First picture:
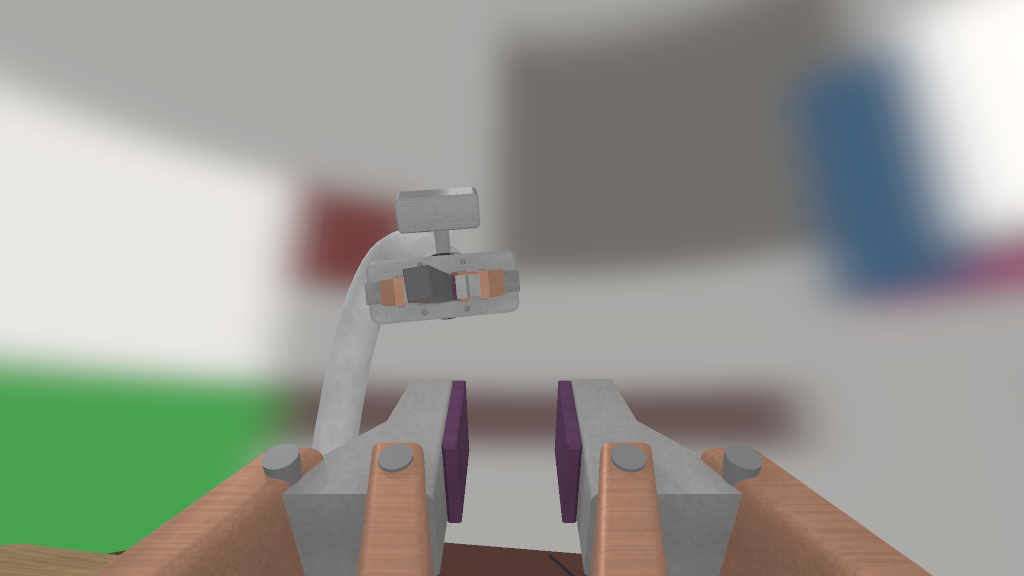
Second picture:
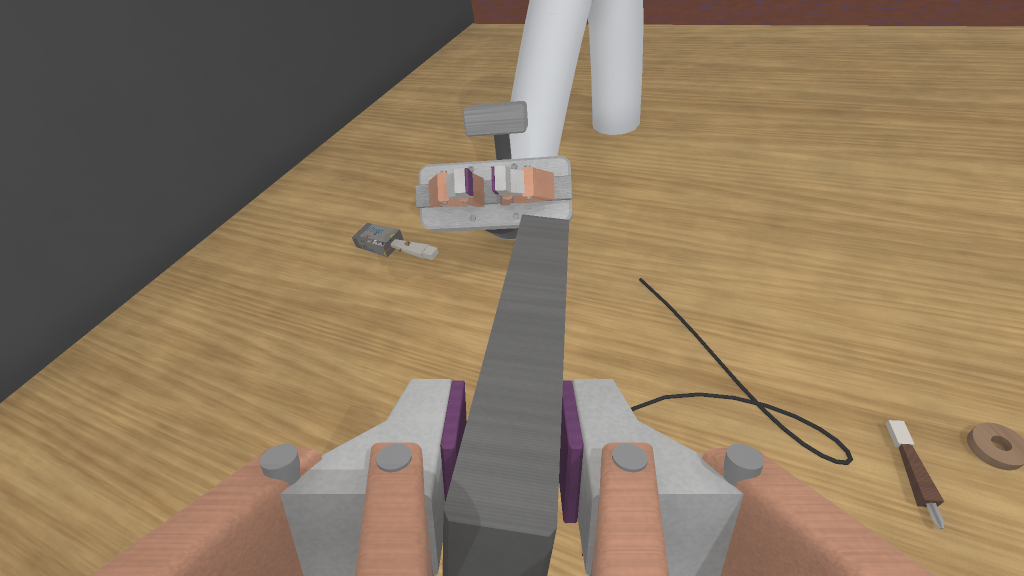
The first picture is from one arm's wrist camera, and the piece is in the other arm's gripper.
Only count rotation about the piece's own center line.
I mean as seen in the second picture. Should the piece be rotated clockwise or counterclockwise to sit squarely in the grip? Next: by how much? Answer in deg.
Counterclockwise, 5°
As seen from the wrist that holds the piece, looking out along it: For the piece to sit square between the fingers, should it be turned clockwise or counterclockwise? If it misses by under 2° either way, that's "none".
Counterclockwise
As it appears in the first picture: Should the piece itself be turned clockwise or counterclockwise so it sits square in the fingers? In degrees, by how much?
Clockwise, 5°
